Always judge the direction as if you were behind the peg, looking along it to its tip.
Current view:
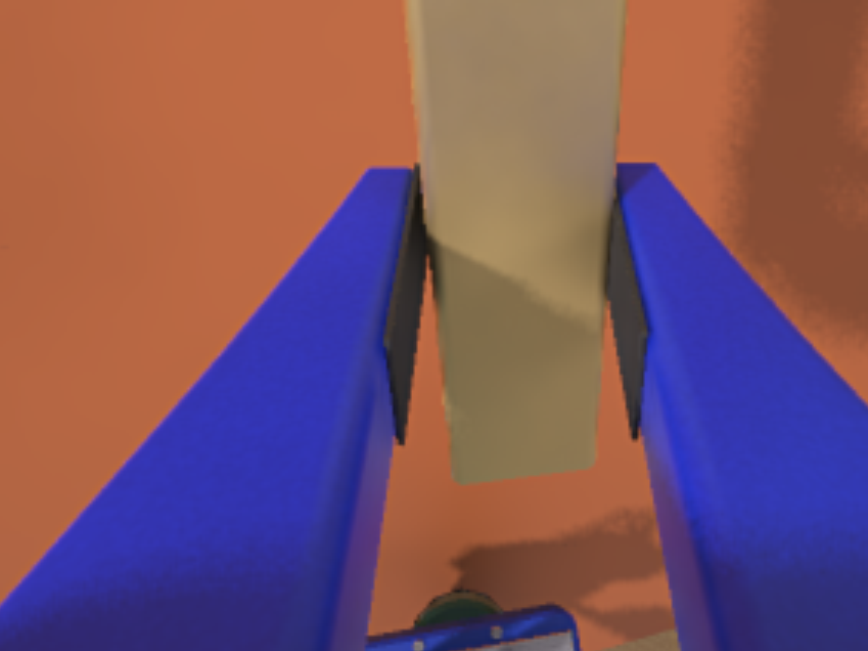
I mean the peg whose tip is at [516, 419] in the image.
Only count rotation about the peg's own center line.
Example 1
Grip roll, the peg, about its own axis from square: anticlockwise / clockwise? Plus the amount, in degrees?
Anticlockwise, 7°
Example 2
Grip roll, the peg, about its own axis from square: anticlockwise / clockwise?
Anticlockwise
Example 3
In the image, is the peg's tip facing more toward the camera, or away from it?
Away
